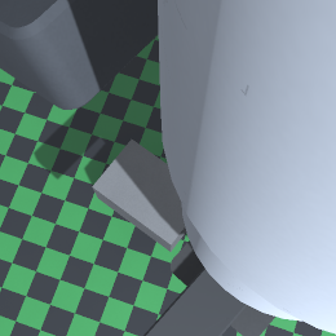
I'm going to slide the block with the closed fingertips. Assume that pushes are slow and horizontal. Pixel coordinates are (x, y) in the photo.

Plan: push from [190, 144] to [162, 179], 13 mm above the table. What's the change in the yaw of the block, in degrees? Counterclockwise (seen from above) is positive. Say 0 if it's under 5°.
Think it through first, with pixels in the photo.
In the photo, it goes mostly down.
The center of mass is at [151, 196].
The push's line passes through the center of mass.
Pushing down, through the center of mass, slides it with almost no turn.
Answer: 0
